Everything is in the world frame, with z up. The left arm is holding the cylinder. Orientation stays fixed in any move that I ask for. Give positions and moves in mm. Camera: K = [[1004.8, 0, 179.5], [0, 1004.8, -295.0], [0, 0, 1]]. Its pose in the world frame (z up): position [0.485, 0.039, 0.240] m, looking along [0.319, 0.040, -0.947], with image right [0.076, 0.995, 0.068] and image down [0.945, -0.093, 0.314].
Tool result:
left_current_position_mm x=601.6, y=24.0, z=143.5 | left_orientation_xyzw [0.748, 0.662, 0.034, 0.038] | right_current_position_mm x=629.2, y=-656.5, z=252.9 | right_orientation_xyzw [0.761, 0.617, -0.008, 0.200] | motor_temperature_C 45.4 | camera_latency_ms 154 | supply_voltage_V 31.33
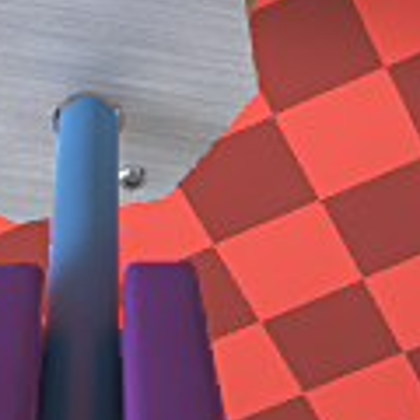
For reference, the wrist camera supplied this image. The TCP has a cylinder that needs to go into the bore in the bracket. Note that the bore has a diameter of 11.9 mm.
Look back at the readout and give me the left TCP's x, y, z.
x=601.6, y=24.0, z=143.5
